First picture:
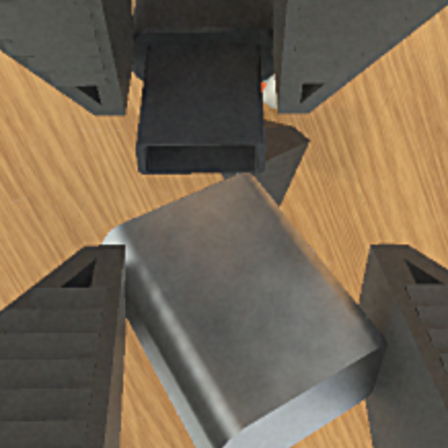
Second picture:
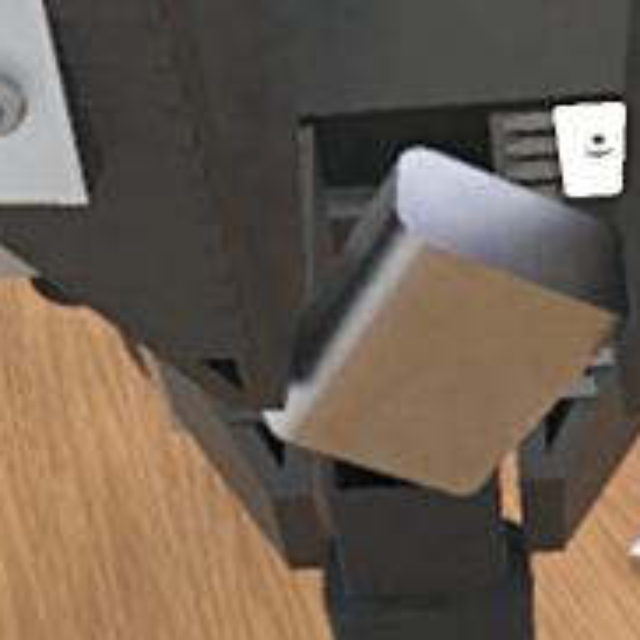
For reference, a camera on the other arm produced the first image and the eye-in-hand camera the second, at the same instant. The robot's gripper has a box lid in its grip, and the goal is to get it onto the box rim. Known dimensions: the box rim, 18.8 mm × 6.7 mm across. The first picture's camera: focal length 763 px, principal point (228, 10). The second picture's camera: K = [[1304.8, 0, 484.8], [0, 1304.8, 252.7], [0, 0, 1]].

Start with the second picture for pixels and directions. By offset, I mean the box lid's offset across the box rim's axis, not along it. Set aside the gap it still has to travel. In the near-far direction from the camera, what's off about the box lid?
It's too near the camera.
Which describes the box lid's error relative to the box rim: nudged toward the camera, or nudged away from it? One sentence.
It's nudged toward the camera.
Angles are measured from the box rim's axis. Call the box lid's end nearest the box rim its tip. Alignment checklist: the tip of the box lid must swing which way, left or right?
right
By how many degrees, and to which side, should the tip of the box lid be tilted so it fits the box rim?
31° to the right
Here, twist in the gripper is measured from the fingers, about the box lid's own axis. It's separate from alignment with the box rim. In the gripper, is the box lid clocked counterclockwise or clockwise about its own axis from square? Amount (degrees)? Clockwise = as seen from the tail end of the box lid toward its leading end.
counterclockwise, 1°
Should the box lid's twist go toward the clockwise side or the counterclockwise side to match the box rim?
counterclockwise
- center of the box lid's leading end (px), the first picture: (180, 224)
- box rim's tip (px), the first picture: (200, 159)
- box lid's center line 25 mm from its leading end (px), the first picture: (284, 378)
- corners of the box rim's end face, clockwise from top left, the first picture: (134, 144), (265, 143), (264, 173), (138, 174)
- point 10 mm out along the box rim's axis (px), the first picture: (199, 216)
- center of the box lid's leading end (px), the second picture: (376, 423)
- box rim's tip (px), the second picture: (411, 462)
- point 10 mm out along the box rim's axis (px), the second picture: (402, 407)
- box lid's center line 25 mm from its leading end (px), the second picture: (496, 266)
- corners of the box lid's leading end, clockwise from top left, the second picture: (272, 343), (481, 413), (481, 504), (258, 434)
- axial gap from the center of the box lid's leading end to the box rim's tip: 10.0 mm
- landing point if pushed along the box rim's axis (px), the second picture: (386, 478)
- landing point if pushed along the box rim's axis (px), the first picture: (183, 167)
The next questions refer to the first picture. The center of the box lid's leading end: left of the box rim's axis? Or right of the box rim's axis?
left
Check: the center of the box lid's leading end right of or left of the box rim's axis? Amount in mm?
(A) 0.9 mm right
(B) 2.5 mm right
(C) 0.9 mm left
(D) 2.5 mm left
D
